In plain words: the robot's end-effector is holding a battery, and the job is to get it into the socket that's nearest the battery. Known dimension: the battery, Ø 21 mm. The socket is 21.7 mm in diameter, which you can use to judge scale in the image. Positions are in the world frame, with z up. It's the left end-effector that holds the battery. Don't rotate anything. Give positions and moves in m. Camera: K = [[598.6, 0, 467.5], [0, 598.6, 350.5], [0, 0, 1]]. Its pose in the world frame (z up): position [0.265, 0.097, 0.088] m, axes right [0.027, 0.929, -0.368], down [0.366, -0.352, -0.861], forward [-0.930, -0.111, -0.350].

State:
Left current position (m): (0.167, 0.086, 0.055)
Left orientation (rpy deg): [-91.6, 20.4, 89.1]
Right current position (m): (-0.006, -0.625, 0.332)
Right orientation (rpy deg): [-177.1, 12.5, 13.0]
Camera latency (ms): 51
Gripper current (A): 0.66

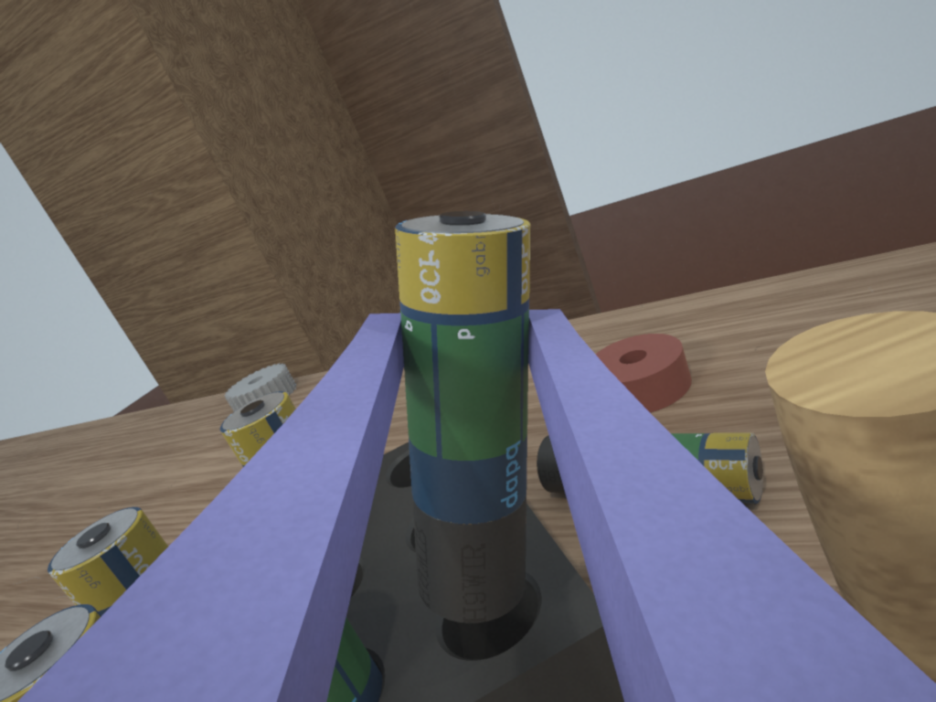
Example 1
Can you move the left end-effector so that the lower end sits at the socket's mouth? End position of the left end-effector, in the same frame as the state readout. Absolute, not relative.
(0.162, 0.085, 0.043)
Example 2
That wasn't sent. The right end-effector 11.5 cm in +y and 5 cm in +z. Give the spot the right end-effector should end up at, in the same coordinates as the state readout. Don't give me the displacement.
(-0.006, -0.510, 0.382)
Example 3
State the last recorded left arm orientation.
[-91.6, 20.4, 89.1]
